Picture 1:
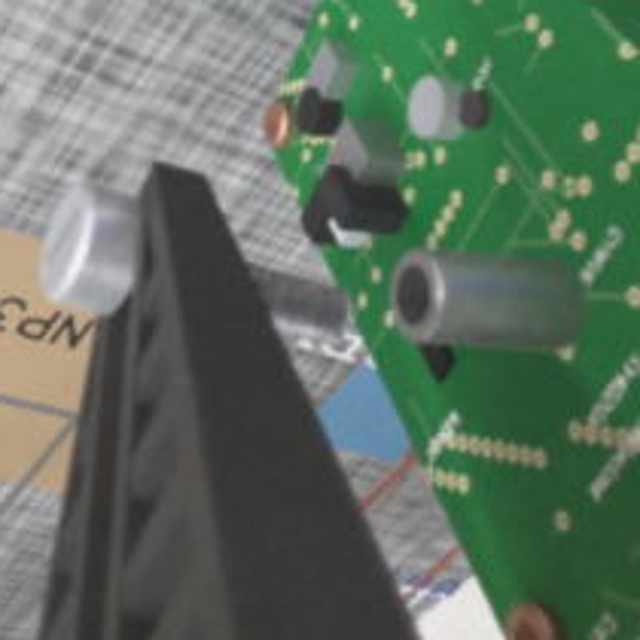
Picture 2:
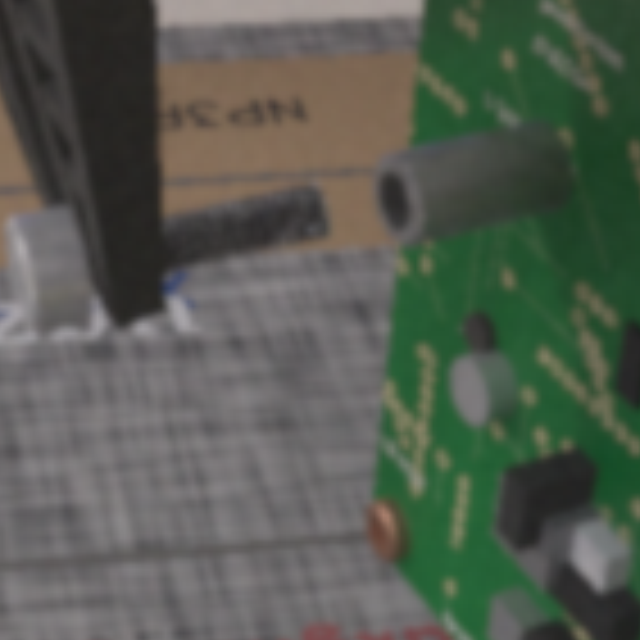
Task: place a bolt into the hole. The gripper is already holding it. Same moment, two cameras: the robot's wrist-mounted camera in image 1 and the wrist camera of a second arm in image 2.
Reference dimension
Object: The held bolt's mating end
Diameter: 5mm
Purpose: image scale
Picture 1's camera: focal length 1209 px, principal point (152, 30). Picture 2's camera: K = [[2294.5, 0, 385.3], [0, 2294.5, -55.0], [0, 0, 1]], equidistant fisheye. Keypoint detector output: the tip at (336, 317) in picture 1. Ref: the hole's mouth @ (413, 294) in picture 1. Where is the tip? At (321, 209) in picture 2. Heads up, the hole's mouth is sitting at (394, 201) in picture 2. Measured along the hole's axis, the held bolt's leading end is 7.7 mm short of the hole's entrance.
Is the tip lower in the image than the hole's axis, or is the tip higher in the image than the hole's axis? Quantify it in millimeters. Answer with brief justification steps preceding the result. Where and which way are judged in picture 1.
Tip at (336, 317), hole at (413, 294)
Gap along the axis ≈ 7.7 mm
Pushed straight in, it lands at (414, 321)
Its miss has a component of 26.9 px toward the bottom of the picture
Scale that way ≈ 11.87 px/mm
Offset = 26.9 / 11.87 = 2.3 mm
So: 2.3 mm lower
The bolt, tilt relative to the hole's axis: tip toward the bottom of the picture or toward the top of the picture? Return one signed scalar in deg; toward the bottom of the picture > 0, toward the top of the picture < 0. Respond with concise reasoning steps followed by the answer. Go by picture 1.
Tip at (336, 317)
20 mm back along its center line: (121, 255)
If it were straight, that would be at (111, 305)
The difference has a component of 50.1 px toward the top of the picture
At about 13.07 px/mm, that's 50.1 / 13.07 = 3.8 mm
Its back end leans asin(3.8 / 20) = 11° that way, so its tip points toward the bottom of the picture
So: 11
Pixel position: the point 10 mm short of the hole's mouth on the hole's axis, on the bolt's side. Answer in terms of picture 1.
(311, 288)
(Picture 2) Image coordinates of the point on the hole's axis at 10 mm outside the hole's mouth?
(287, 226)
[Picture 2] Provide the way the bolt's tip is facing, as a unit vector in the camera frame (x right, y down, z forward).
[0.94, -0.18, 0.30]
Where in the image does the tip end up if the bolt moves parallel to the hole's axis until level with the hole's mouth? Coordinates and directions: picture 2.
(404, 190)
